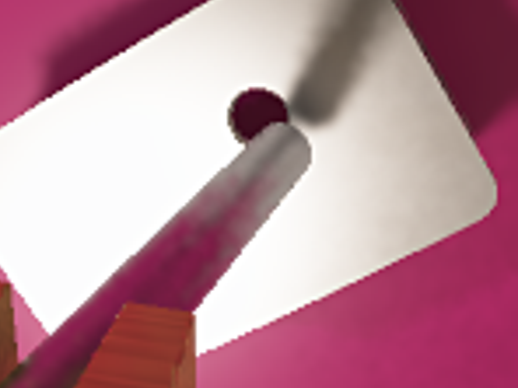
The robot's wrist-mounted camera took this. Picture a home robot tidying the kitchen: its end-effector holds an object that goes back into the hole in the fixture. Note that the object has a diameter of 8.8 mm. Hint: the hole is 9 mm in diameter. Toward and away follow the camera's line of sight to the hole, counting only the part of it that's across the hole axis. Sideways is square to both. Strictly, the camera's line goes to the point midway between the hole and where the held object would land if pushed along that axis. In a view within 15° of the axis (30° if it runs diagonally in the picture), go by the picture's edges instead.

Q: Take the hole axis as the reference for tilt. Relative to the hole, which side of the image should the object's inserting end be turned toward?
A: Left
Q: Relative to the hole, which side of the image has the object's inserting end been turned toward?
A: Right
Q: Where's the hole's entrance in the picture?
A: (259, 119)
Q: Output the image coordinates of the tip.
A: (285, 149)
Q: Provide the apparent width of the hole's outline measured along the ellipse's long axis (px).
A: 58 px
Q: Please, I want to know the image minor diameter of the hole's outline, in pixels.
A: 54 px
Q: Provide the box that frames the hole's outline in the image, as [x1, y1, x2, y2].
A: [230, 91, 287, 146]
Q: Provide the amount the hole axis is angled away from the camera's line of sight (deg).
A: 20 deg
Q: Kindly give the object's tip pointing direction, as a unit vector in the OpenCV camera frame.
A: [0.16, -0.24, 0.96]
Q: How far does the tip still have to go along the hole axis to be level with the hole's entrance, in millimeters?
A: 7.9 mm
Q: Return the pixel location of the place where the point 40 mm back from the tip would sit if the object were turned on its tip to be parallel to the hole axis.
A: (229, 276)
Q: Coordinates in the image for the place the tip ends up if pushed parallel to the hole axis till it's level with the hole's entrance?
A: (292, 132)
